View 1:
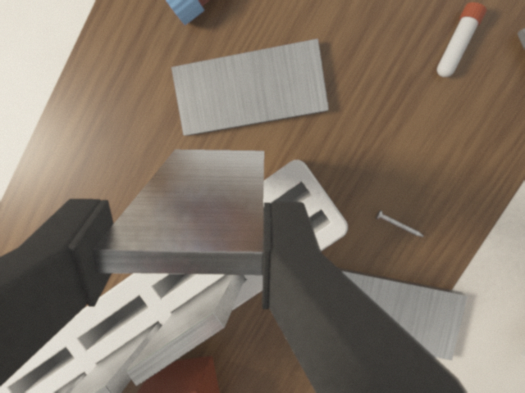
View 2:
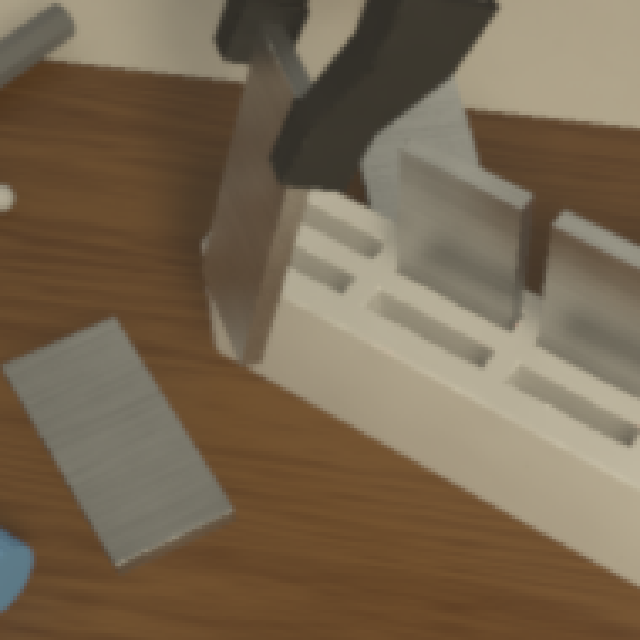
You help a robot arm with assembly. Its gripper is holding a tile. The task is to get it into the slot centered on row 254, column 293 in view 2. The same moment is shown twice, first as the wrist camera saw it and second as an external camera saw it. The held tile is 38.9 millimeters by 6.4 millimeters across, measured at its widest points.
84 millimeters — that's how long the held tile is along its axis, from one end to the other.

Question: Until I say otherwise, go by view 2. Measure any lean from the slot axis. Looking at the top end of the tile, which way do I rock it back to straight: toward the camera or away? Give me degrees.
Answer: Toward the camera, 9°
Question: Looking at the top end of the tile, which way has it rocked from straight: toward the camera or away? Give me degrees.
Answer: Away from the camera, 9°
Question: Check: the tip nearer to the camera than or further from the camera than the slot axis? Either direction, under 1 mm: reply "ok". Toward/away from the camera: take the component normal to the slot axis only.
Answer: Nearer
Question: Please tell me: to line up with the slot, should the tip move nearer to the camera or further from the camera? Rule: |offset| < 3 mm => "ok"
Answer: Further
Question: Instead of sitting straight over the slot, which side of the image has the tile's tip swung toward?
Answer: Left
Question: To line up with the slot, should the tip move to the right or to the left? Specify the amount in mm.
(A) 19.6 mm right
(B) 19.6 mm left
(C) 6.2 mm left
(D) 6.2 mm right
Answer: A
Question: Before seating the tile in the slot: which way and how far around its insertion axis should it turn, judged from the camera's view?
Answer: counterclockwise 37°
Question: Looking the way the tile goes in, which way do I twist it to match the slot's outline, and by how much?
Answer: Counterclockwise, 37°
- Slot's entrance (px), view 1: x=270, y=213
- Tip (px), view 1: x=219, y=157
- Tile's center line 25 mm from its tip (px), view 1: x=212, y=176
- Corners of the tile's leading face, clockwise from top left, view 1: x=174, y=149, x=264, y=150, x=263, y=164, x=176, y=163
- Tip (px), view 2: x=230, y=317
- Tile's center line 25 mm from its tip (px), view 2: x=248, y=249
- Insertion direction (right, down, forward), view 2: [0.01, 0.51, 0.86]
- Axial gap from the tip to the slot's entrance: 8.1 mm
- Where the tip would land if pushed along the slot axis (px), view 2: x=232, y=334
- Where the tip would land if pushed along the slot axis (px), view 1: x=223, y=157
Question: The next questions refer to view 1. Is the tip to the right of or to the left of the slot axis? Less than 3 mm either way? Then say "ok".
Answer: Left
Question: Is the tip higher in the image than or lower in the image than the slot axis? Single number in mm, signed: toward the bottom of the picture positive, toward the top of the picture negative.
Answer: -25.8
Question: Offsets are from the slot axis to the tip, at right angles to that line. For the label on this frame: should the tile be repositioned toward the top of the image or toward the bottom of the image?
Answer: Bottom
